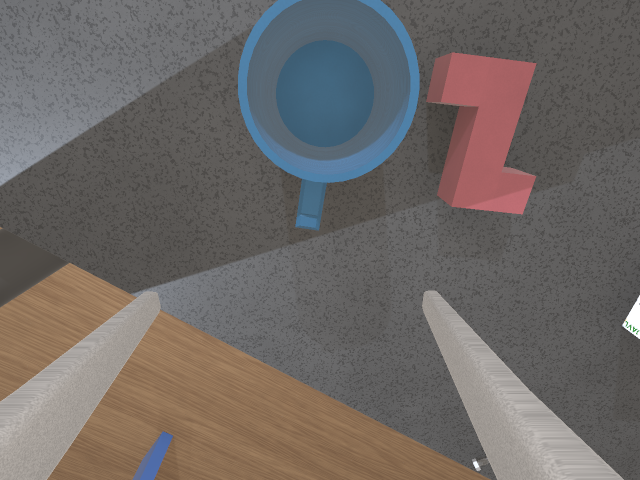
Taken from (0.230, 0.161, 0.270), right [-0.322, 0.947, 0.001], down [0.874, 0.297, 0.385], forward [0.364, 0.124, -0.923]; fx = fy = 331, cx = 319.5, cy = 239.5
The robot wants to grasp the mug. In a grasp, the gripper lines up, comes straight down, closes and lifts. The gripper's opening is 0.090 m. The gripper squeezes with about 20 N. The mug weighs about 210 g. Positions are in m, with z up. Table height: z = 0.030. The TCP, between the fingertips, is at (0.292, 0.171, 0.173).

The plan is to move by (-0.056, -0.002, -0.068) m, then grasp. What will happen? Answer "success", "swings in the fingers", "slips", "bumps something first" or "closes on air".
success
